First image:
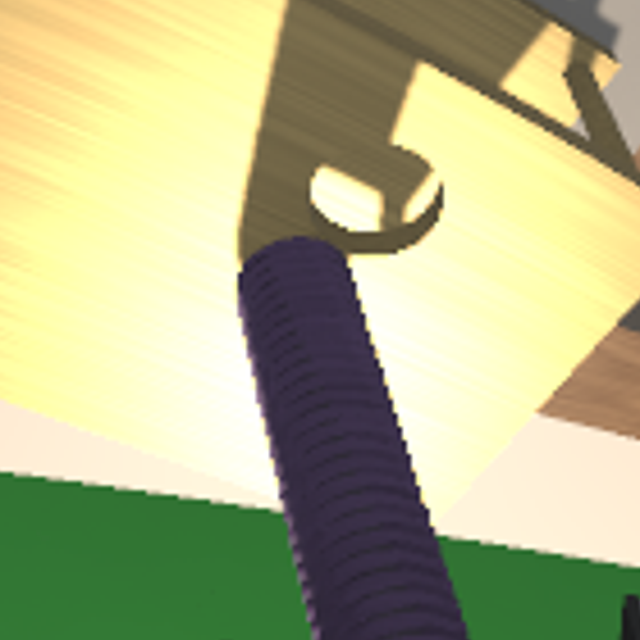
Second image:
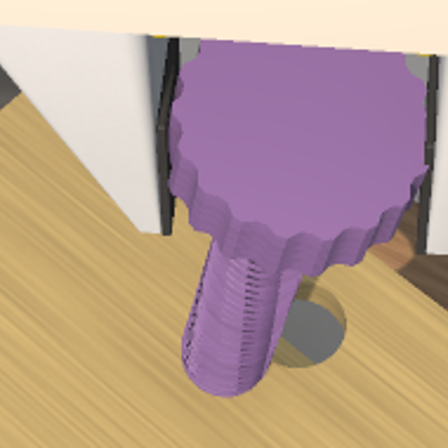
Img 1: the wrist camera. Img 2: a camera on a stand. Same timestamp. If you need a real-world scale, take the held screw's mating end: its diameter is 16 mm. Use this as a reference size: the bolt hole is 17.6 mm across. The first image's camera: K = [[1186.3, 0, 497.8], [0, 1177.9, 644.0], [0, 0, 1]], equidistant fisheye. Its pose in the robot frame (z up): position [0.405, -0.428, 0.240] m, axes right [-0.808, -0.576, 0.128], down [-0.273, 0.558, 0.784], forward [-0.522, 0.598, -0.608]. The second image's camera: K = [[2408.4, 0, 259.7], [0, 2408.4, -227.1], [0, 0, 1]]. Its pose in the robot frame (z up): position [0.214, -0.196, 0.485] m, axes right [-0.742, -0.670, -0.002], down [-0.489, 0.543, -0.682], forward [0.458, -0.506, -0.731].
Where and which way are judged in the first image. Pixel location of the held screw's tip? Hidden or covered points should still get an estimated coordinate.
[292, 280]
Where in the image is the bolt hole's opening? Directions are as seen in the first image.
[376, 201]
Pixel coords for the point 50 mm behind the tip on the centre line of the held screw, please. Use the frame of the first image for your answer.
[373, 578]
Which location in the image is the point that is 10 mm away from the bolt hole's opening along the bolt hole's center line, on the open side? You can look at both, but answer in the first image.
[380, 241]
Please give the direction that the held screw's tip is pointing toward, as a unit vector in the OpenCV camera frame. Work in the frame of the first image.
[-0.28, -0.82, 0.49]
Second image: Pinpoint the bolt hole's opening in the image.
[297, 323]
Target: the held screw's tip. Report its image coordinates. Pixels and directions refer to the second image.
[224, 355]
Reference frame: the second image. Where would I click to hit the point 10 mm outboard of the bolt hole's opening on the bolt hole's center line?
[297, 294]
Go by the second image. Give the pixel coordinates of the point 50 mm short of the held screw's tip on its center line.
[264, 236]
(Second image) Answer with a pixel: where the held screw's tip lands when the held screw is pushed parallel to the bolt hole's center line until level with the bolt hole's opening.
[224, 363]
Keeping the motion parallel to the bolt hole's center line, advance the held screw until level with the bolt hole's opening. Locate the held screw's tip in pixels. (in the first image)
[292, 268]
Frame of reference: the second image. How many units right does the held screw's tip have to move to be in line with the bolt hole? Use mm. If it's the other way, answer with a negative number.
12.9
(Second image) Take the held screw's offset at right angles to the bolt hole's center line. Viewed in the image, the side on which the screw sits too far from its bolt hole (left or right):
Left
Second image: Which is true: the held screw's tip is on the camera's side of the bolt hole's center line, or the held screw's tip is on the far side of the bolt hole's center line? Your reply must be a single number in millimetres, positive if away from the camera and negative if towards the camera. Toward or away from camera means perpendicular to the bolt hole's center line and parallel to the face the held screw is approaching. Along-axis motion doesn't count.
-7.9
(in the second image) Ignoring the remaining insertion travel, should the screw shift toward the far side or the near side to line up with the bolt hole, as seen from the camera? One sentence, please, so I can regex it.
It should shift toward the far side.
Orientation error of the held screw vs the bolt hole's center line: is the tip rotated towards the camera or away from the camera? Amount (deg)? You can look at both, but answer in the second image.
away, 7.7°
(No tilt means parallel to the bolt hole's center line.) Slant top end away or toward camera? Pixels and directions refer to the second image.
away
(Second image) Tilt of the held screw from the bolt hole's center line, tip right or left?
left
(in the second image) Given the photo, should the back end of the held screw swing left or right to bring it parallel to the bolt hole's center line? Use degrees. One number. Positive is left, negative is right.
8.1
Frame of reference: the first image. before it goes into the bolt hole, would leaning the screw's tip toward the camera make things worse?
yes
